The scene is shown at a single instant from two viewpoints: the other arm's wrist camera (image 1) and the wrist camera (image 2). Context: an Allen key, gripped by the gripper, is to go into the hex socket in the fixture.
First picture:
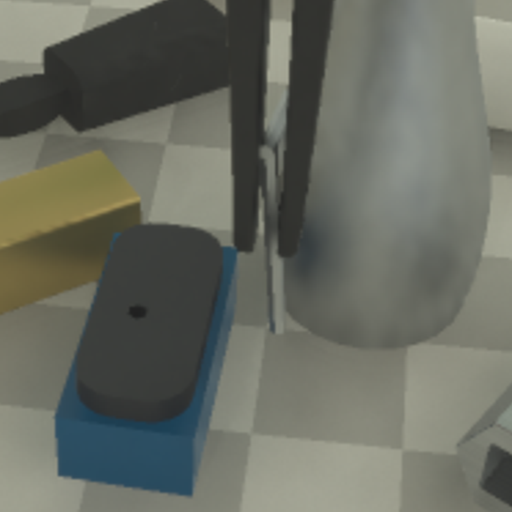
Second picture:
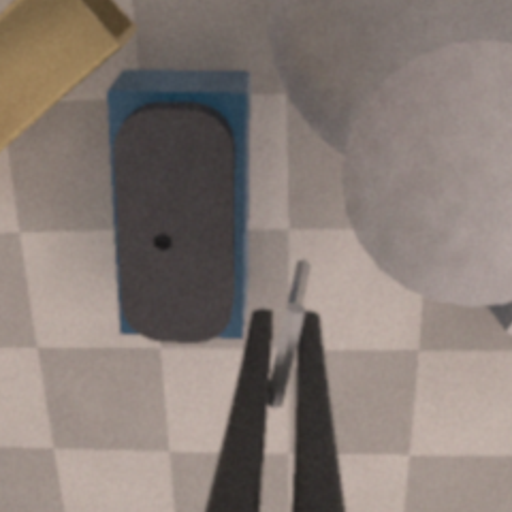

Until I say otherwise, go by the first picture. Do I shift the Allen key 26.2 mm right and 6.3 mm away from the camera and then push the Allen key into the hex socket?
Not yet. That move goes the wrong way. Swing the Allen key's rear end 5.3 degrees right, pivoting on its leading end. Twist it 8.7 degrees counterclockwise, as seen from its rear end. Shift the Allen key 26.2 mm left and 6.3 mm away from the camera. Then push it straight in.
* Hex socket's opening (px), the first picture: x=137, y=311
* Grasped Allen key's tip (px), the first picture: x=277, y=329
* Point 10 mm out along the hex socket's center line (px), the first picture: x=137, y=273
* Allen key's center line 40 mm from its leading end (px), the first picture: x=268, y=161
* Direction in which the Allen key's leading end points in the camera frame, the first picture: [0.14, 0.74, 0.65]
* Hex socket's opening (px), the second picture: x=162, y=242
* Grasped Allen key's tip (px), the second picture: x=303, y=265
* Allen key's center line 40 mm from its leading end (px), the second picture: x=278, y=383
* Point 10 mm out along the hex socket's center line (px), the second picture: x=155, y=264
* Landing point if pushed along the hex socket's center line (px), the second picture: x=303, y=259
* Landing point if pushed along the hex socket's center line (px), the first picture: x=276, y=340
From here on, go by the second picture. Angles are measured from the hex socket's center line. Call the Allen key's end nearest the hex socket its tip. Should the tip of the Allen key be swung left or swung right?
It should be swung left.
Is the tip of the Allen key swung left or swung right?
It's swung right.
